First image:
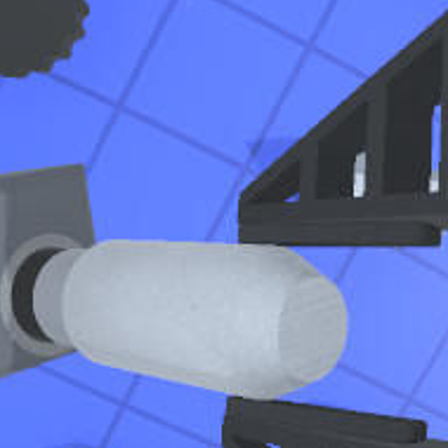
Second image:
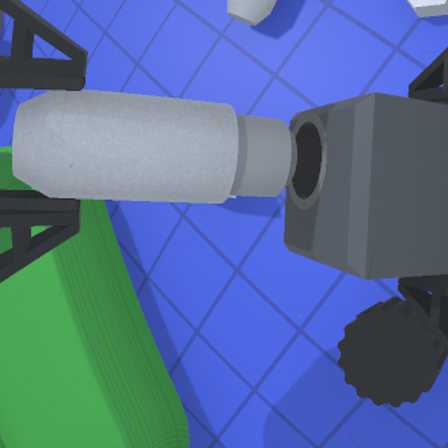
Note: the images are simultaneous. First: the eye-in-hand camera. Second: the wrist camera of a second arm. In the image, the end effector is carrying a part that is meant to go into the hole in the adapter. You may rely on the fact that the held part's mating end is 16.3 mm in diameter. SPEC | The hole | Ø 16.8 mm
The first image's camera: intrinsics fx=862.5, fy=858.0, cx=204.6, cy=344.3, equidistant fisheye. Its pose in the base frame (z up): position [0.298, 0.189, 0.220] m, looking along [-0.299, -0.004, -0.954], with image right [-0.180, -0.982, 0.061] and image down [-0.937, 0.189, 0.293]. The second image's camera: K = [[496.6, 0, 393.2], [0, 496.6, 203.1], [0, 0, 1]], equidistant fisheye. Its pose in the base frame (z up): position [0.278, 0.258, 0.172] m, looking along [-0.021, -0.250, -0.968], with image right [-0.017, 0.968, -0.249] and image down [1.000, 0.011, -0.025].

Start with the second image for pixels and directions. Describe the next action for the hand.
Tilt the part's back end 3.0° further from the camera, pivoting on its tip. Then guide it straight in.
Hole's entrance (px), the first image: (51, 295)
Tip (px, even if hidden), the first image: (67, 296)
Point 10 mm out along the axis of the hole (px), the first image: (86, 297)
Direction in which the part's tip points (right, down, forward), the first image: [-0.66, -0.12, 0.74]
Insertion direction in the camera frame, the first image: [-0.70, -0.09, 0.71]
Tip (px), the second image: (285, 158)
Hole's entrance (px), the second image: (305, 160)
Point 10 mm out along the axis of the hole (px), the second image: (261, 157)
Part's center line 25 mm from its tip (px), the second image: (168, 149)
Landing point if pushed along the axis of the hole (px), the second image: (305, 160)
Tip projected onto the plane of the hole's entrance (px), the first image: (52, 295)

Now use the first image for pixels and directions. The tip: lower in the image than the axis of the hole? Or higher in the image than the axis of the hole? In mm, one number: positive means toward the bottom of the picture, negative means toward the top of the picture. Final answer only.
0.0

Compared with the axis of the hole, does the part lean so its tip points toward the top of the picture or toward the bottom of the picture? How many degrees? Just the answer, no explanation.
1.5° up
